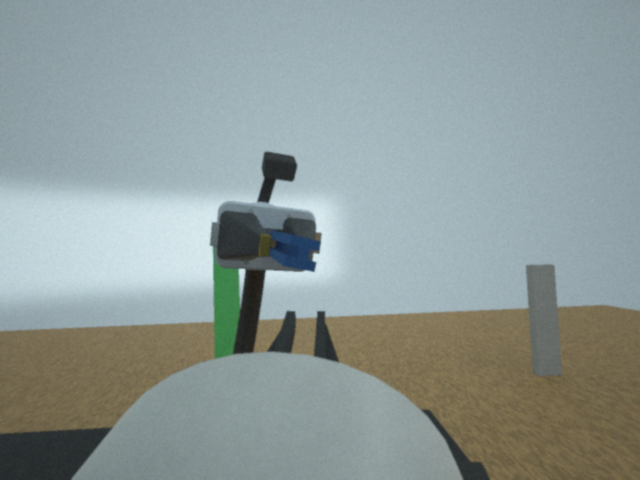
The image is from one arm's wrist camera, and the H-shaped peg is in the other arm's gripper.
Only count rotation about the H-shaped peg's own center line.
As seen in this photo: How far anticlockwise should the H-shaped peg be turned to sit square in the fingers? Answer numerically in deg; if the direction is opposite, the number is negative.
7.6

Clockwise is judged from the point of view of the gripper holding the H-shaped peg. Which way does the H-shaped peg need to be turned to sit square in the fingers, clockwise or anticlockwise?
Clockwise

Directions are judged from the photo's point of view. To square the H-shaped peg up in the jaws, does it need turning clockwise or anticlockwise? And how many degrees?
7.6° anticlockwise
